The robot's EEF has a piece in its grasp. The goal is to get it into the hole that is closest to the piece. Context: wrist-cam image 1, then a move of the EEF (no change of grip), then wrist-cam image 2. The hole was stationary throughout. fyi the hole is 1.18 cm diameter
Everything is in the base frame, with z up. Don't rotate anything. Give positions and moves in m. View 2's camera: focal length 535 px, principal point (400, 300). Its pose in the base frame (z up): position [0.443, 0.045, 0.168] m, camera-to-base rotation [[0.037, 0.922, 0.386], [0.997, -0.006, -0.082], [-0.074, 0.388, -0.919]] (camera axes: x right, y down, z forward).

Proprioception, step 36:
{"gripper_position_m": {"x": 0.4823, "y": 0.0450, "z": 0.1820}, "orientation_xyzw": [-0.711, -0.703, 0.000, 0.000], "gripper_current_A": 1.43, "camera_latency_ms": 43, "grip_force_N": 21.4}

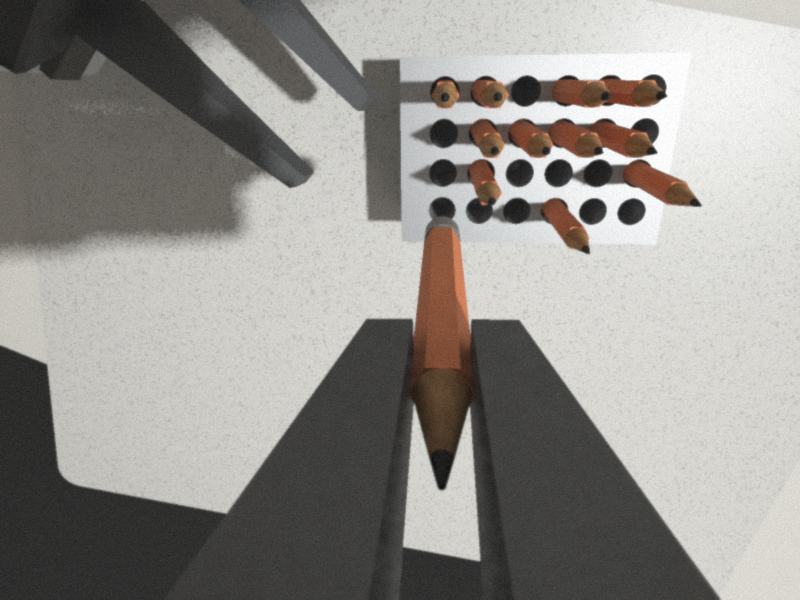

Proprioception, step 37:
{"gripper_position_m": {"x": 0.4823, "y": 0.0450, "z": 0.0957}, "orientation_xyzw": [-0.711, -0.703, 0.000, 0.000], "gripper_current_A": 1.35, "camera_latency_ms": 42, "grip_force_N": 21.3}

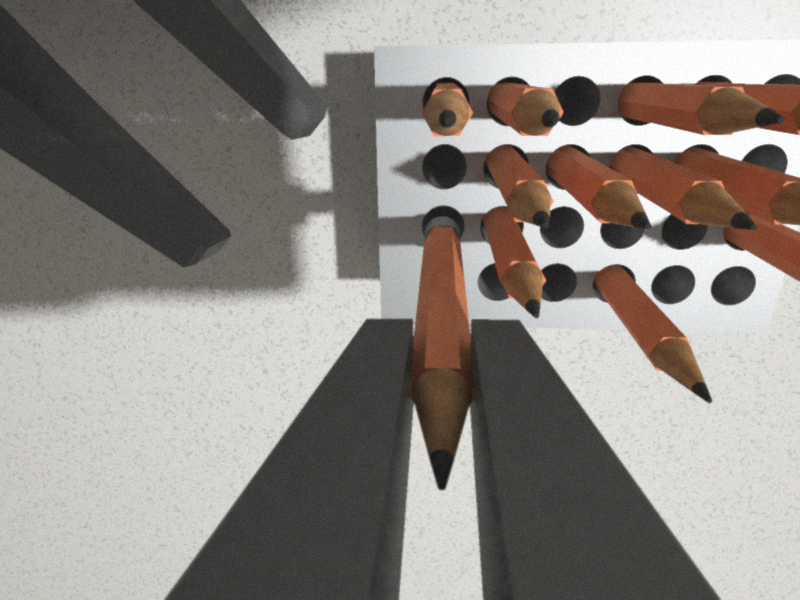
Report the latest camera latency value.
42 ms
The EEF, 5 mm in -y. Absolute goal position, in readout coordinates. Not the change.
{"x": 0.4823, "y": 0.0400, "z": 0.0957}
